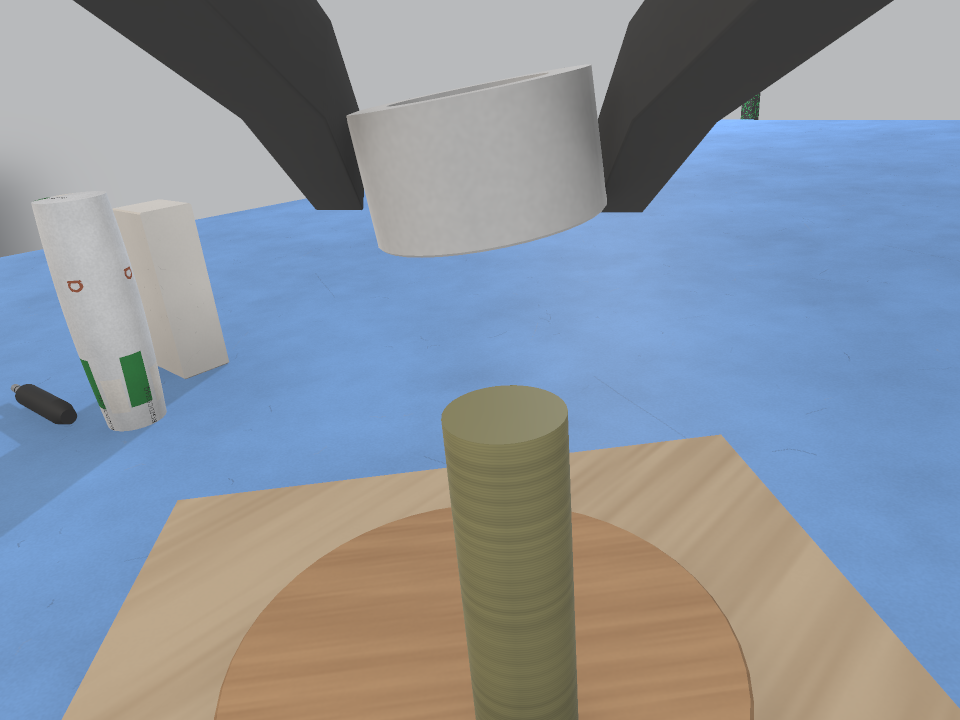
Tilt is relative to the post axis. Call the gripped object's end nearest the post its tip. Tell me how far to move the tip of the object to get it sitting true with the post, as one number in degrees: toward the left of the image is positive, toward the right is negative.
6°

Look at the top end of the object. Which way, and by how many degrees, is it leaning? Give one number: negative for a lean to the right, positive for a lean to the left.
+6°

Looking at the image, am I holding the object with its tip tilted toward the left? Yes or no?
No

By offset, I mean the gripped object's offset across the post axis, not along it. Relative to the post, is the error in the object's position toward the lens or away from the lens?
Away from the lens
